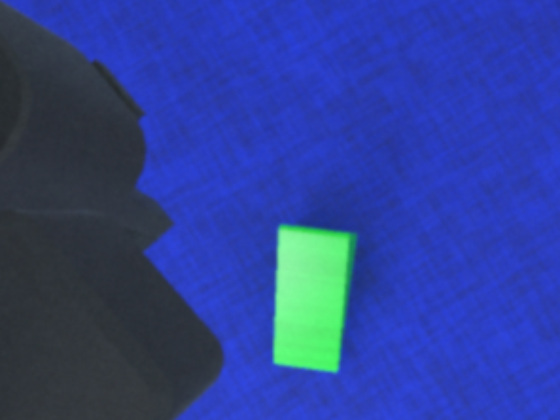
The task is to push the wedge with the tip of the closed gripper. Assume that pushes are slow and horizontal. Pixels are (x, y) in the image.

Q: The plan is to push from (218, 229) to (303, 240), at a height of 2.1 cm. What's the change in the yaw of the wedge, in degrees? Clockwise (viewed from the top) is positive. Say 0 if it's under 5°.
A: 22

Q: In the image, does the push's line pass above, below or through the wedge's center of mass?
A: Above it

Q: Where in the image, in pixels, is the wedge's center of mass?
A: (315, 279)

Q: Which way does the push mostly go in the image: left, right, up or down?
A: right
